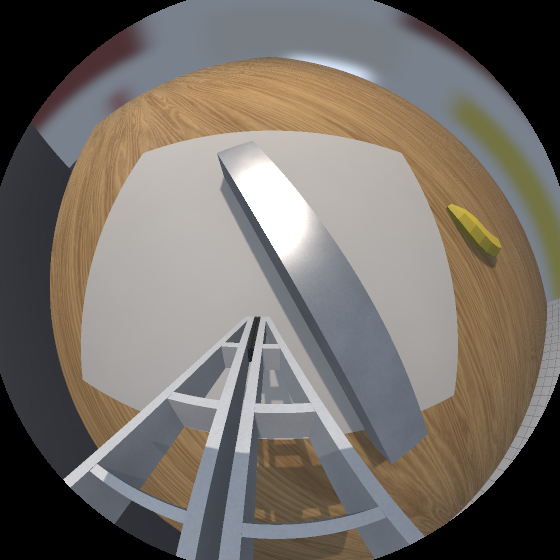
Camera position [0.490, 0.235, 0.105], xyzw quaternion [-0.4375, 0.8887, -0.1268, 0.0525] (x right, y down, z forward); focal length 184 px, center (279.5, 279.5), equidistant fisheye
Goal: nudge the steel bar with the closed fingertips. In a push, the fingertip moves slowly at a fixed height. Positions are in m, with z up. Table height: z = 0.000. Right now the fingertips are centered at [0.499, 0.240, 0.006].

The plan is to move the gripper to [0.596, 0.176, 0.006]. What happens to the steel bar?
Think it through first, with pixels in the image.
The push goes from [258, 323] to [253, 168].
In the image, it goes mostly up.
The center of mass is at [321, 287]. Projected to the push's height, it's at [318, 290].
The push's line passes left of the center of mass.
Pushing up, left of the center of mass, turns it clockwise.
Answer: It slides, and turns clockwise by about 10° (seen from above).
